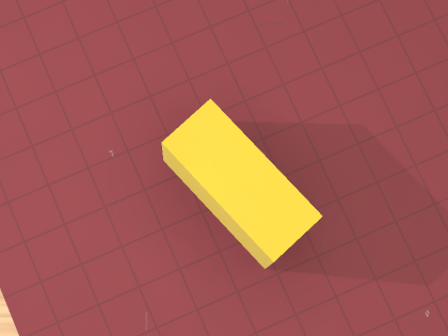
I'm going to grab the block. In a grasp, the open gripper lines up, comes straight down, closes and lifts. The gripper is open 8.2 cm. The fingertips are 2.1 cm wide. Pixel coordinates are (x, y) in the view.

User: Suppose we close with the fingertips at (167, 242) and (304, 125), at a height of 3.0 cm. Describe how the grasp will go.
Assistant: It's held firmly, and lifts cleanly.
